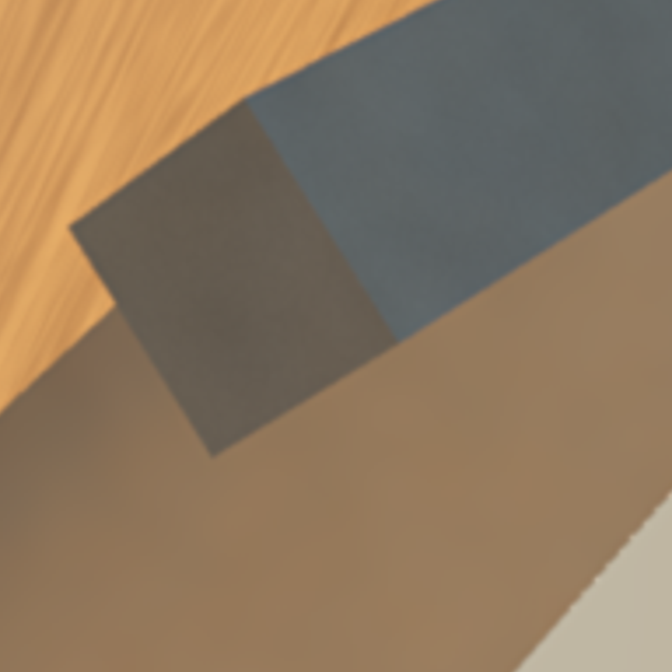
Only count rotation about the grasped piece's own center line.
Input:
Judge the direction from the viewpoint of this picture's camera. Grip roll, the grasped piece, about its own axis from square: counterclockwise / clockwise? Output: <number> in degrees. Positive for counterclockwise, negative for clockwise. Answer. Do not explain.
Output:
-17
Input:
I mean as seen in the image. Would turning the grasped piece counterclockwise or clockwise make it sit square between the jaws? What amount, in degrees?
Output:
Counterclockwise, 17°
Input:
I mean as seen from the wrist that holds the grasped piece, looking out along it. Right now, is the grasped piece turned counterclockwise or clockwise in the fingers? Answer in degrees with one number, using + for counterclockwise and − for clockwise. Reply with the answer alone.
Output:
17
